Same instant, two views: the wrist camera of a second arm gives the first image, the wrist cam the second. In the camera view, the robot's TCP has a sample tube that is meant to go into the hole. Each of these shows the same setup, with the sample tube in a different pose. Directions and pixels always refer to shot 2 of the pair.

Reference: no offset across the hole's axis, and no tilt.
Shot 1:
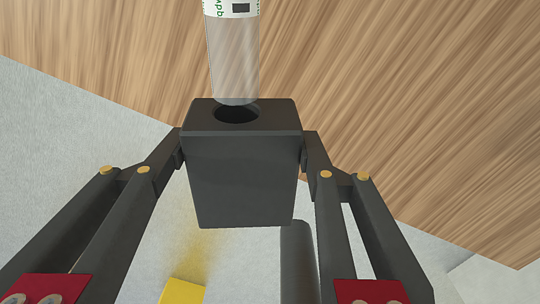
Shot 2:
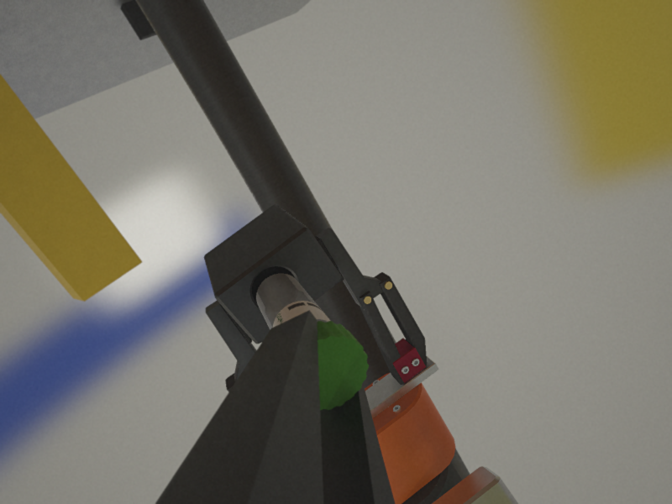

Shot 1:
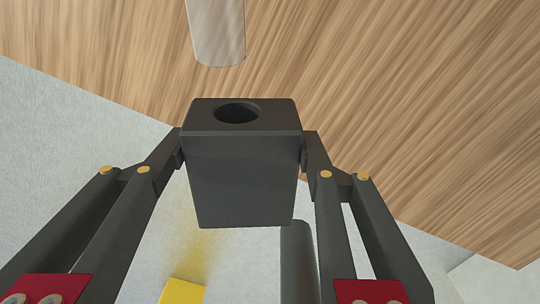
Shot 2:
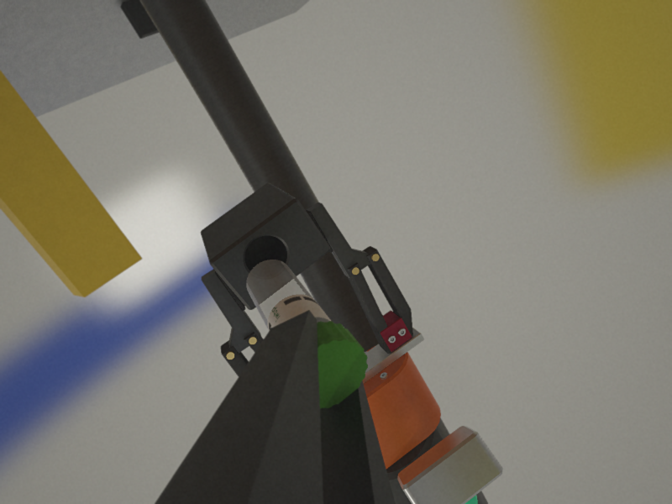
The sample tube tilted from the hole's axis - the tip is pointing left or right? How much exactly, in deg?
left, 4 degrees
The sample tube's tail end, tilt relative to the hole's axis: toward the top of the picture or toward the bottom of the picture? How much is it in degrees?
down, 7 degrees

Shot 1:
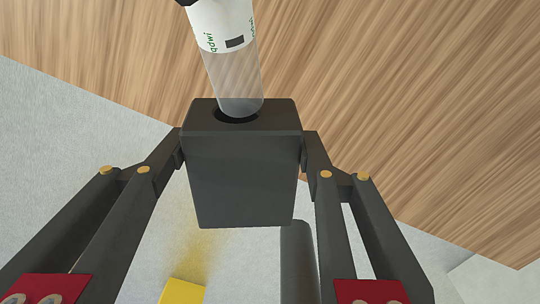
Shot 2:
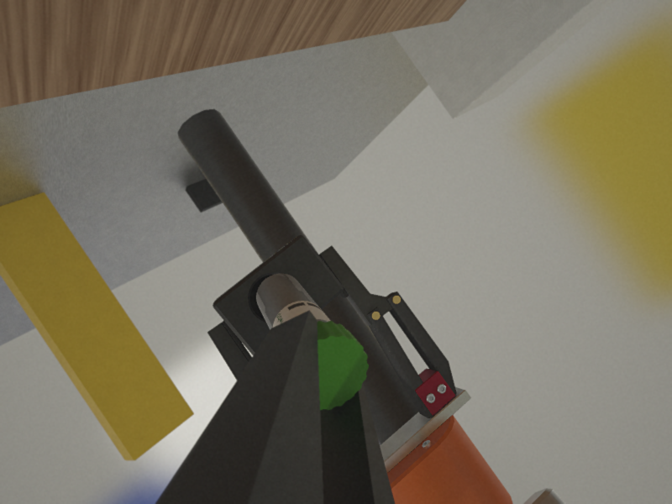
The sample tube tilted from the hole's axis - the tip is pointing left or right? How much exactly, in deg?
left, 7 degrees
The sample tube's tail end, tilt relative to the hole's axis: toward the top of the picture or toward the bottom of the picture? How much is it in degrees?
down, 20 degrees

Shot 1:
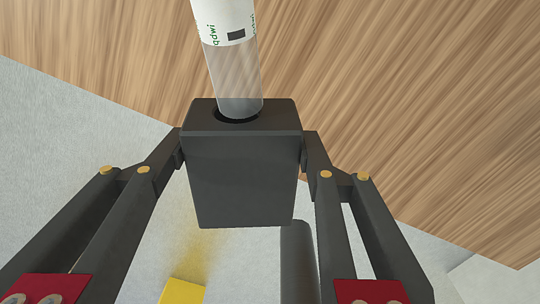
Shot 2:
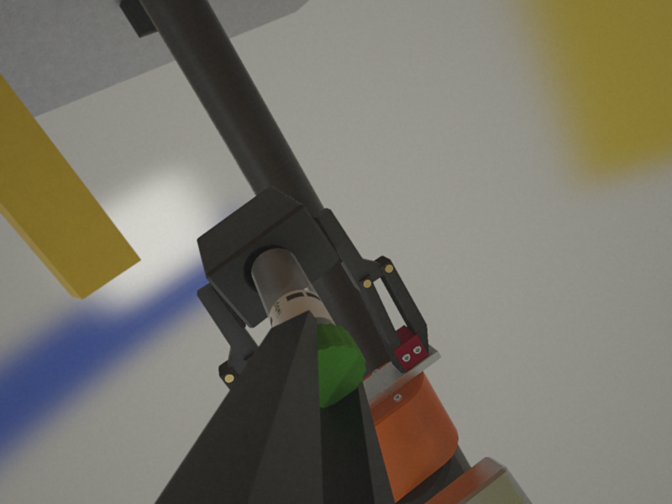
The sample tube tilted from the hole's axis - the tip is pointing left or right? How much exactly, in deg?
left, 1 degree
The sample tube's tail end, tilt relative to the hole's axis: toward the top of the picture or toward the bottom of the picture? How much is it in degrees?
down, 13 degrees

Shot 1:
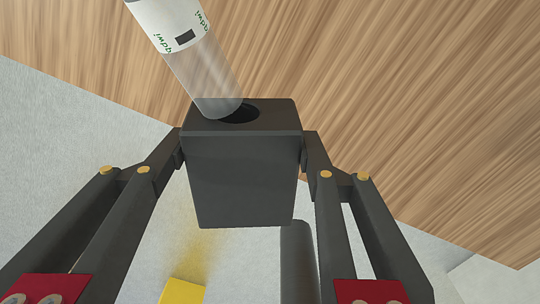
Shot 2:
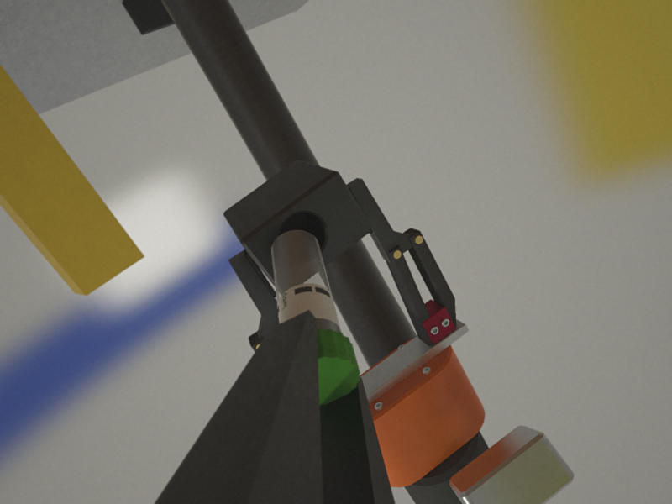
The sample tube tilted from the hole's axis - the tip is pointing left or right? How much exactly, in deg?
right, 8 degrees
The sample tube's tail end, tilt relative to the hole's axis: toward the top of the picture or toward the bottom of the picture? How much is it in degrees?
down, 22 degrees
